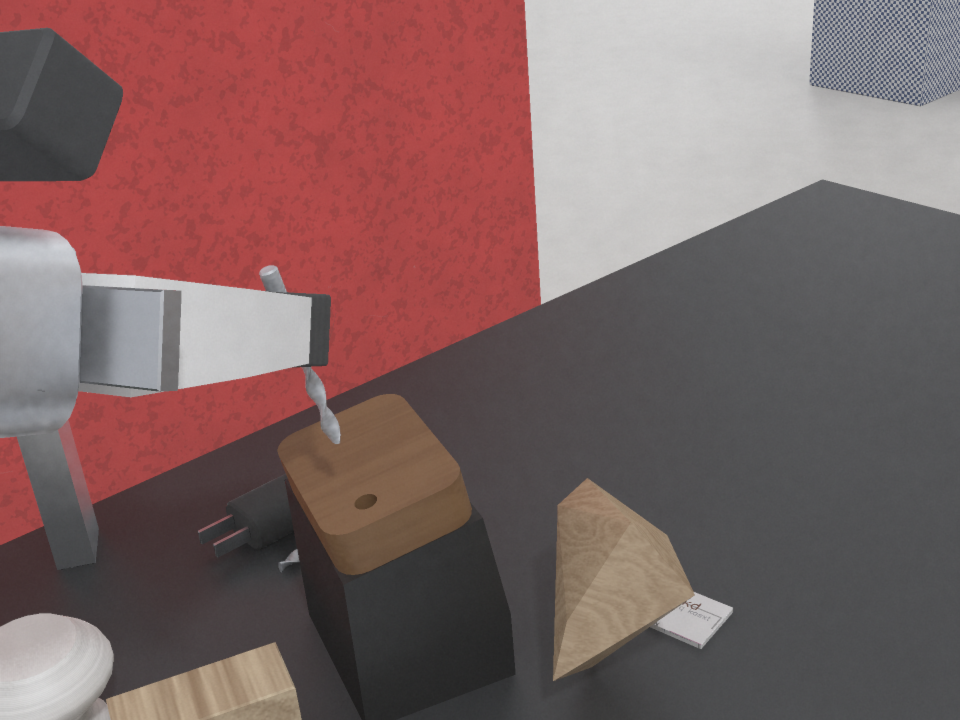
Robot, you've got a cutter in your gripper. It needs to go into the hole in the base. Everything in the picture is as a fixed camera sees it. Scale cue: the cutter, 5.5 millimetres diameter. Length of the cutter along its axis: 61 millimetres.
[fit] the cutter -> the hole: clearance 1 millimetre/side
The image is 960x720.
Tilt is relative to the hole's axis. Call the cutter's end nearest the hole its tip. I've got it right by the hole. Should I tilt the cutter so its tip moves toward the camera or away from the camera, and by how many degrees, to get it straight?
Tip away from the camera, 2°
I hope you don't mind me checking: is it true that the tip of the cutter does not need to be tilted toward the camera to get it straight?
Yes
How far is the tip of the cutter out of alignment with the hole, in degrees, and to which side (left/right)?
2 degrees, right
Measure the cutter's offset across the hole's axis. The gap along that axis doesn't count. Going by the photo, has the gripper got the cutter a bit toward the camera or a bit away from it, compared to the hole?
A bit away from the camera, 2 mm.
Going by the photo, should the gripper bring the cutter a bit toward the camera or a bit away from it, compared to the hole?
A bit toward the camera, 2 mm.
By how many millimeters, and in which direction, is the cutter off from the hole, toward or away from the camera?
2 mm away from the camera
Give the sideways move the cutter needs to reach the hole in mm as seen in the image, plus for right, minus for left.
+2 mm
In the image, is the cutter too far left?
Yes
